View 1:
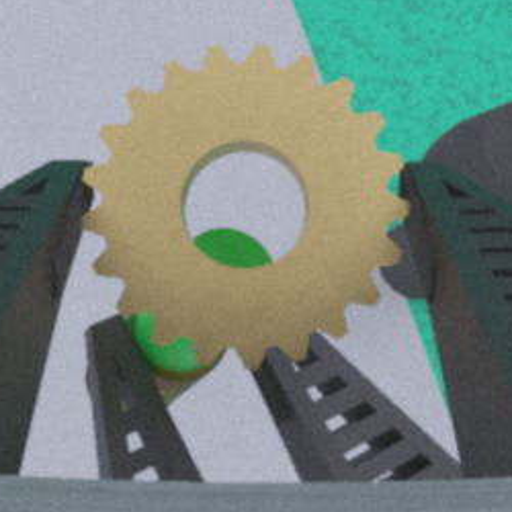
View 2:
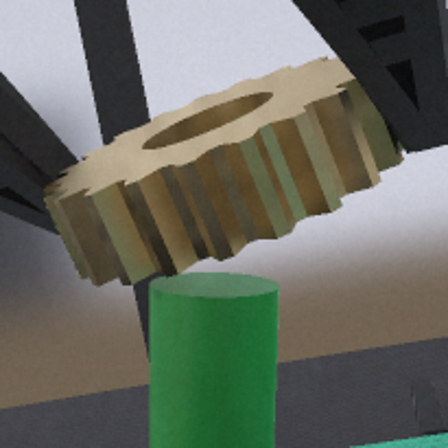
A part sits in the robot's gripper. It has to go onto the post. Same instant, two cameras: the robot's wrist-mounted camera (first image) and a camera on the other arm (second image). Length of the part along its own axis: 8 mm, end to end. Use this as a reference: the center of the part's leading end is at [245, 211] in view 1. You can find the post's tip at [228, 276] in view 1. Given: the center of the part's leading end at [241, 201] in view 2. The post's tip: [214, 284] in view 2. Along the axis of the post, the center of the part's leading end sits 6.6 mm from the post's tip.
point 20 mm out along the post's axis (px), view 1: [291, 209]
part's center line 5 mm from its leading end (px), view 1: [244, 206]
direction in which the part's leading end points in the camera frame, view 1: [-0.01, 0.15, 0.99]
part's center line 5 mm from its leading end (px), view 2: [220, 150]
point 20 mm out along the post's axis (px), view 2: [218, 47]
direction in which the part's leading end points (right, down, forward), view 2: [0.38, 0.82, 0.42]
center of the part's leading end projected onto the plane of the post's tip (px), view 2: [239, 275]
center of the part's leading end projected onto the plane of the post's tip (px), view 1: [226, 232]
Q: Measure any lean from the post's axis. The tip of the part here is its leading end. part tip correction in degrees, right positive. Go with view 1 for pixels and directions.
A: -16.8
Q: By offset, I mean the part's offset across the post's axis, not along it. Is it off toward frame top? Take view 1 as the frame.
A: Yes
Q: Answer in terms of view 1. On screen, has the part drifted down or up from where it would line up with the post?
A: Up
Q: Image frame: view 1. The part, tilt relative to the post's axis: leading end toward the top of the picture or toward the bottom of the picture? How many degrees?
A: up, 17.0°
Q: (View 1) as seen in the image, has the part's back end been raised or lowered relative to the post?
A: it's been lowered.
